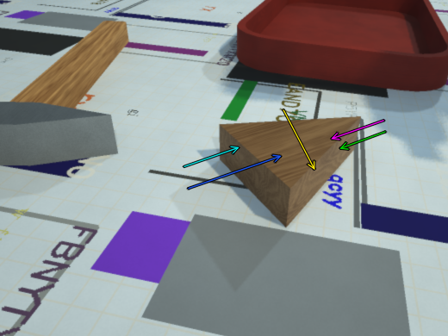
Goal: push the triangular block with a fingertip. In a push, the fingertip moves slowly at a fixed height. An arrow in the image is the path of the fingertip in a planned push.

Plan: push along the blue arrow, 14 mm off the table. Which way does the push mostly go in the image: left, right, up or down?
right

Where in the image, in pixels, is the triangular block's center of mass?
[290, 157]

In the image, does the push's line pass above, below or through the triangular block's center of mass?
Through it

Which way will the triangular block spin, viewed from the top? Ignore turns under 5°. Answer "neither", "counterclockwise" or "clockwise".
neither
